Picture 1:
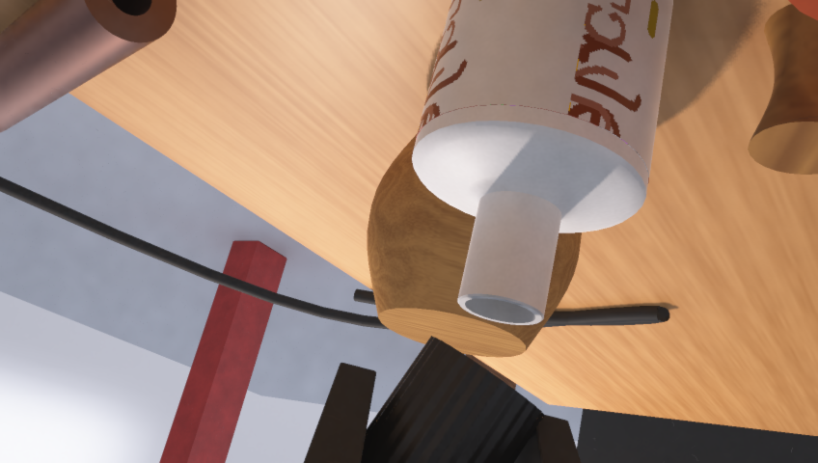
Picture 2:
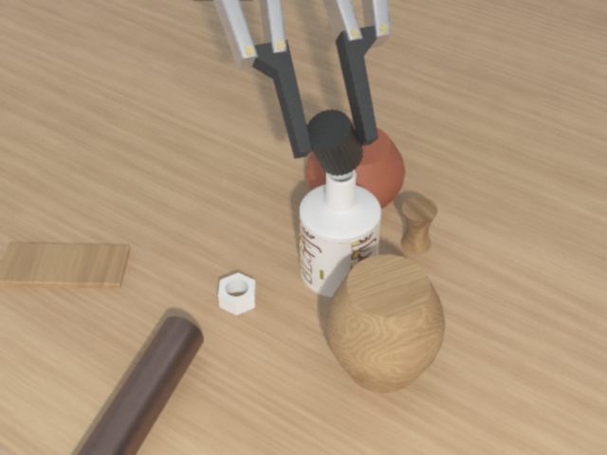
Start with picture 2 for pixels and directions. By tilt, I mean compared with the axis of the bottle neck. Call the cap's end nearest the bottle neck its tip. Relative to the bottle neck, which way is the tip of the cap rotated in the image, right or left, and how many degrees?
Right, 16 degrees
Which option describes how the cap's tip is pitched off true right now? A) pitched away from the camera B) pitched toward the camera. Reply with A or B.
A
